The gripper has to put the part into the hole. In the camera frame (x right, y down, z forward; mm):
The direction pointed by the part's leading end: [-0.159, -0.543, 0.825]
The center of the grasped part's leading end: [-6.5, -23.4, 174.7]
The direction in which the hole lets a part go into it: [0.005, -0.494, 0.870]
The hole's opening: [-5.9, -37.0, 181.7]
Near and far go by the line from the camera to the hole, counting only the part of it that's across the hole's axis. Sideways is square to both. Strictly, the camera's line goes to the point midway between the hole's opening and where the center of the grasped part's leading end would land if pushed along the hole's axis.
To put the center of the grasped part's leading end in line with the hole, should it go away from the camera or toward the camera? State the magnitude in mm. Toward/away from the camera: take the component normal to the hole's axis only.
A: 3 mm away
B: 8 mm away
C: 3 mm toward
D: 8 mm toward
D
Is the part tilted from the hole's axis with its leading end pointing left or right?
Left
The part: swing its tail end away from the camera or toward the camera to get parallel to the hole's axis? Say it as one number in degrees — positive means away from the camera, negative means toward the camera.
-2.7
